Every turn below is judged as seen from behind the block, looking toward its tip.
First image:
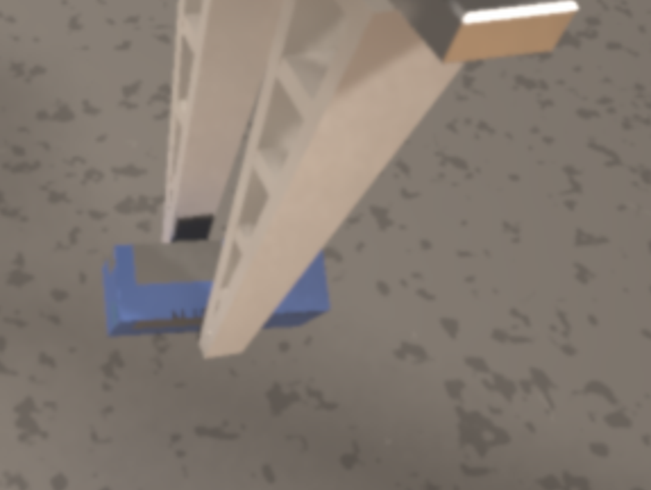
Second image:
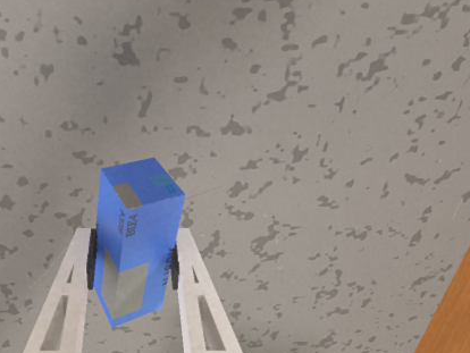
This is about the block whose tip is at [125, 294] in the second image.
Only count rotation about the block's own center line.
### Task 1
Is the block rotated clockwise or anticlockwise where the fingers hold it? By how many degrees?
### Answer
26.0 deg anticlockwise

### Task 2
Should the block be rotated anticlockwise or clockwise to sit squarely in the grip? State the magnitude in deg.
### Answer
26.0 deg clockwise
